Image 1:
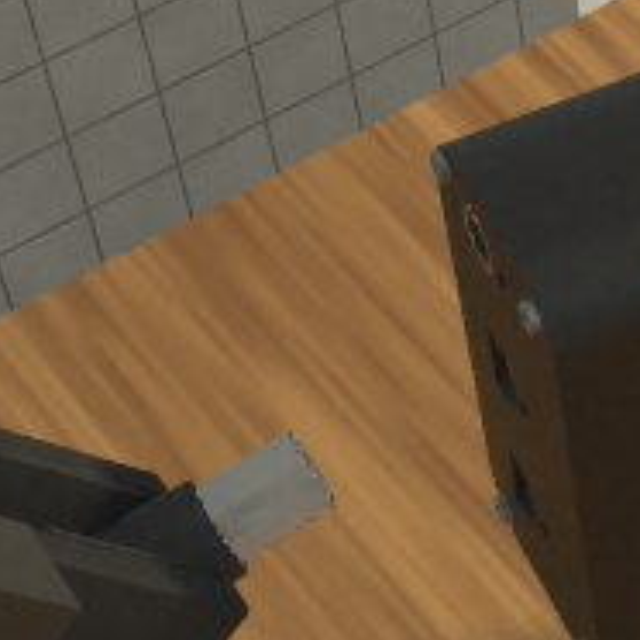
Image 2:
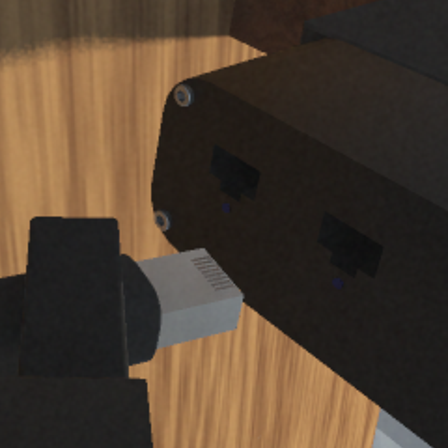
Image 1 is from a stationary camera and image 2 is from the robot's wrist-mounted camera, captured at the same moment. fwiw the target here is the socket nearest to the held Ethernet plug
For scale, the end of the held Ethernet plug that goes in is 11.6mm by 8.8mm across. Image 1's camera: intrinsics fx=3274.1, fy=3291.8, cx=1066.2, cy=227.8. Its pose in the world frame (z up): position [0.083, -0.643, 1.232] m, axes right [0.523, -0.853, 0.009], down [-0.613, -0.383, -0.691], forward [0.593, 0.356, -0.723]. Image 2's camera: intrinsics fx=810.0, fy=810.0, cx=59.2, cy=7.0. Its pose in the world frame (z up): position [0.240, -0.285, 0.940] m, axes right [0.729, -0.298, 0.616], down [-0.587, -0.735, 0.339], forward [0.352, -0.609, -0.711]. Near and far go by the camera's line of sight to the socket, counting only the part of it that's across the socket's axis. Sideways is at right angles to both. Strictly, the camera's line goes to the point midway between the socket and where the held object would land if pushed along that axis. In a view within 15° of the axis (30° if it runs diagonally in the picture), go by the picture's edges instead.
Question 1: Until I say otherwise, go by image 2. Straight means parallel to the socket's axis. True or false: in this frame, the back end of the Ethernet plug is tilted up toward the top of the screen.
True
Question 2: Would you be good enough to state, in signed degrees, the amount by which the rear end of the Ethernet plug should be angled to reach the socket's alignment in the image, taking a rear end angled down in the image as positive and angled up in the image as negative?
+13°
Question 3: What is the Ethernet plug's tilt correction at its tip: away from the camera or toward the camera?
The tip needs 9° away from the camera.
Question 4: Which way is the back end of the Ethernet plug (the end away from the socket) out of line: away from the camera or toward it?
Away from the camera
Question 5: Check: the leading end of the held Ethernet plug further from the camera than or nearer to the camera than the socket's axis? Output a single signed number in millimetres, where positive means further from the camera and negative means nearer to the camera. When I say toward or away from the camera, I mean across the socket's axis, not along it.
2.9
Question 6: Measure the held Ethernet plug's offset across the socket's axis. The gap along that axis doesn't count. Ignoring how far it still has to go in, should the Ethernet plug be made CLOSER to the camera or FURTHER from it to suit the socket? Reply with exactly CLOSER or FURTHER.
CLOSER
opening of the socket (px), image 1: [500, 369]
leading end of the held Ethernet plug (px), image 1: [314, 468]
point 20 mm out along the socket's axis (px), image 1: [367, 421]
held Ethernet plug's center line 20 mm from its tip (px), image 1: [187, 545]
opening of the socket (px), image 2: [349, 244]
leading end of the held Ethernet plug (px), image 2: [220, 287]
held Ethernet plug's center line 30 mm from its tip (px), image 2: [47, 326]
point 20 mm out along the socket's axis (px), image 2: [279, 285]
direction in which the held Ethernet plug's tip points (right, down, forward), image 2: [0.92, -0.05, 0.39]
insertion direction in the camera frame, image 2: [0.78, -0.15, 0.60]
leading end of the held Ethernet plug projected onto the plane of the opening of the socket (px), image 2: [325, 229]
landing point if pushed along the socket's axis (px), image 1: [505, 393]
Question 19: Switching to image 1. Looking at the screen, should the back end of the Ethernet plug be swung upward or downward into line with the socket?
upward
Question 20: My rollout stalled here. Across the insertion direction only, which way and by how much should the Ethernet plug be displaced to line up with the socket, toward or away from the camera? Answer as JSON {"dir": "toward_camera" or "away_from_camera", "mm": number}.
{"dir": "toward_camera", "mm": 3.7}
